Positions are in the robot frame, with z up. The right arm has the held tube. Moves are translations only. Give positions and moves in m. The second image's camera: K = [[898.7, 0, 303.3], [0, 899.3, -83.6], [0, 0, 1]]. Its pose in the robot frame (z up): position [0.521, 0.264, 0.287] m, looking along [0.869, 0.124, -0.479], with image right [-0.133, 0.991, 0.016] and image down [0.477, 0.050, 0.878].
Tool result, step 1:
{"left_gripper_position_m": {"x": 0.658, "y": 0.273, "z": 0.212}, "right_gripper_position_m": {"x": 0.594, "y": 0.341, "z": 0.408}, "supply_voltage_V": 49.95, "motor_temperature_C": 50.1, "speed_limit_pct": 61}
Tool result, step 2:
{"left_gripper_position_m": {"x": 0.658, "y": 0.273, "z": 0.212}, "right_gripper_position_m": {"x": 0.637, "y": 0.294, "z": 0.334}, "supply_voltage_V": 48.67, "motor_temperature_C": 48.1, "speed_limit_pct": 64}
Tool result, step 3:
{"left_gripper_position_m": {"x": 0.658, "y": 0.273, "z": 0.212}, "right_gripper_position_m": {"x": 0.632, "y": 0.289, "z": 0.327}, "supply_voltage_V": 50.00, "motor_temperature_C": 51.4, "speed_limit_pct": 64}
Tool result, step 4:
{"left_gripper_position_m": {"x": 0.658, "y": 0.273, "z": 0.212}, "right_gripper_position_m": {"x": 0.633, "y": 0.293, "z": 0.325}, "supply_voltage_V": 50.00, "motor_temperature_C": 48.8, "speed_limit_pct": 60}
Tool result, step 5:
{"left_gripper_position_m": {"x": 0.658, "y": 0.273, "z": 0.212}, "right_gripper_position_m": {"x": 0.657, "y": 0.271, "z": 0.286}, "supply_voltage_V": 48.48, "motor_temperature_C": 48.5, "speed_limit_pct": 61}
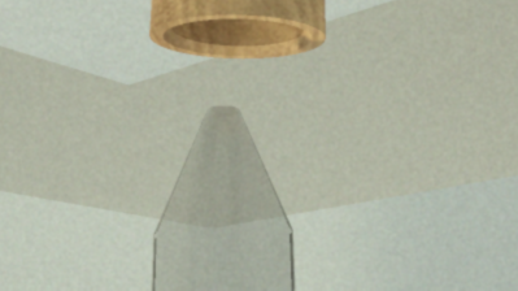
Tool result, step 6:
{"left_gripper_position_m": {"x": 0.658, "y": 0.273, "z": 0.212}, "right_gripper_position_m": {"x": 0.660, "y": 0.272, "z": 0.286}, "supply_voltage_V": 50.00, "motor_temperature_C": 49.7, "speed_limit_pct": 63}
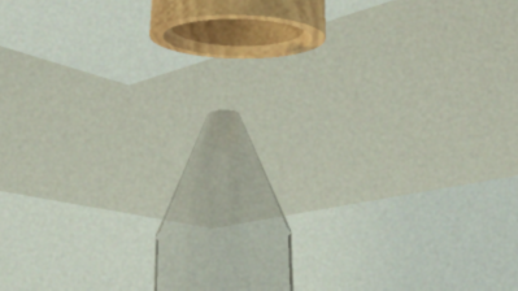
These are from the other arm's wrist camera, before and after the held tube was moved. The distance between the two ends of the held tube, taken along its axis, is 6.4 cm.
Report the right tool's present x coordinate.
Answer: 0.660 m
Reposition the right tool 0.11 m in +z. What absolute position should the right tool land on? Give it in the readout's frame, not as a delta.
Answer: {"x": 0.660, "y": 0.272, "z": 0.396}
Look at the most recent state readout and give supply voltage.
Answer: 50.00 V
